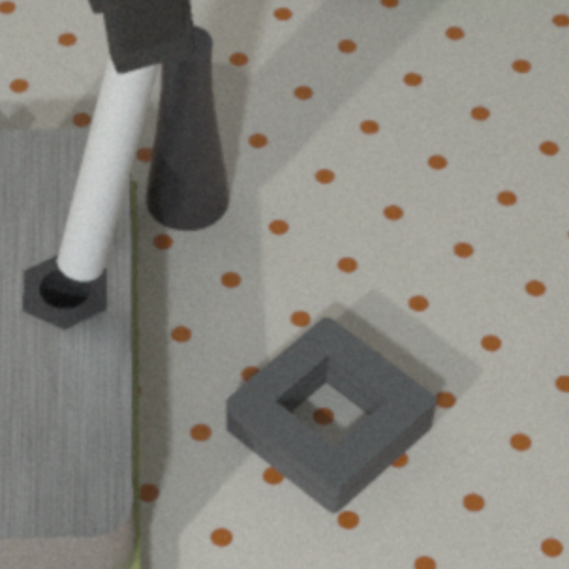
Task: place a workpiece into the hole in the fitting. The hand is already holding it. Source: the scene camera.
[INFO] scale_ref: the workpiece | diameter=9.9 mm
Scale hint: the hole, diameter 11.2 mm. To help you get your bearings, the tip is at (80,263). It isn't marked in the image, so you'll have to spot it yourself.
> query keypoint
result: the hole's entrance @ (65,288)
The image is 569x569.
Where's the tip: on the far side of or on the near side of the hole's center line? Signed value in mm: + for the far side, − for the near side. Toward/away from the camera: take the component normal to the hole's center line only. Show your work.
Tip at (80,263), hole at (65,288)
Gap along the axis ≈ 7.5 mm
Pushed straight in, it lands at (82,286)
Its miss has a component of 1.4 px to the far side
Scale that way ≈ 3.64 px/mm
Offset = 1.4 / 3.64 = 0.4 mm
Answer: +0.4
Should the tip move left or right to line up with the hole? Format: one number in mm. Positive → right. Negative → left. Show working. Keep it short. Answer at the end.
Tip at (80,263), hole at (65,288)
Gap along the axis ≈ 7.5 mm
Pushed straight in, it lands at (82,286)
Its miss has a component of 17.2 px right
Scale that way ≈ 4.65 px/mm
Offset = 17.2 / 4.65 = 3.7 mm
Answer: -3.7
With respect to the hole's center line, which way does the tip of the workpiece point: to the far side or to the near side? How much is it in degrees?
near side, 5 degrees
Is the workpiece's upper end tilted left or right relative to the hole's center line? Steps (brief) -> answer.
Tip at (80,263)
50 mm back along its center line: (127,86)
If it were straight, that would be at (68,100)
The difference has a component of 59.7 px right
At about 5.14 px/mm, that's 59.7 / 5.14 = 11.6 mm
Its upper end leans asin(11.6 / 50) = 13° that way, so its tip points left
Answer: right
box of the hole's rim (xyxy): [39, 268, 90, 309]
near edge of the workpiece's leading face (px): (82,280)
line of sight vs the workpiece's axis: 46 degrees
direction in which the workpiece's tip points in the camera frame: [-0.22, 0.63, 0.75]
